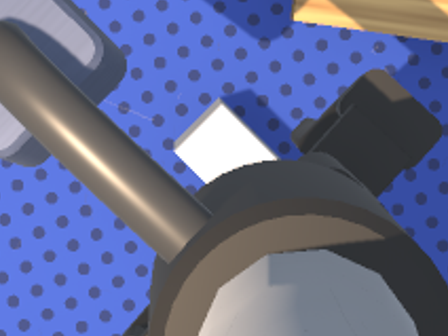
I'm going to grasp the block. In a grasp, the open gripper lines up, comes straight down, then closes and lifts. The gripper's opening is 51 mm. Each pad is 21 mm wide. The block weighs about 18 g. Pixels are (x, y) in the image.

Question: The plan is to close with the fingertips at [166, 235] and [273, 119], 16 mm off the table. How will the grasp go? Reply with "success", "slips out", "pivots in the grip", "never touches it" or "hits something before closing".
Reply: success
